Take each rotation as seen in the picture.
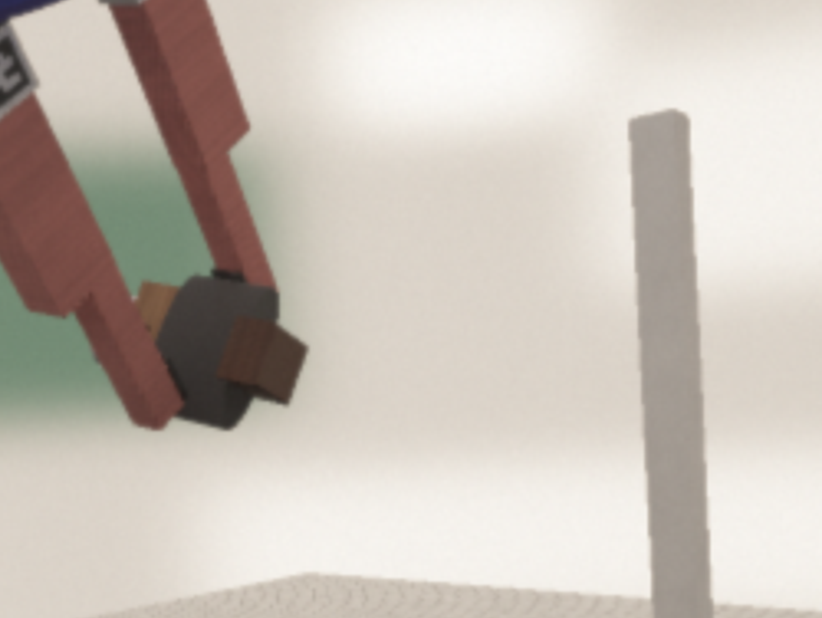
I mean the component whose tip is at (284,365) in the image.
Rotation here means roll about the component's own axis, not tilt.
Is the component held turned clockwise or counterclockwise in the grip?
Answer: Counterclockwise
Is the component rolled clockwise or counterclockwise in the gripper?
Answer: Counterclockwise
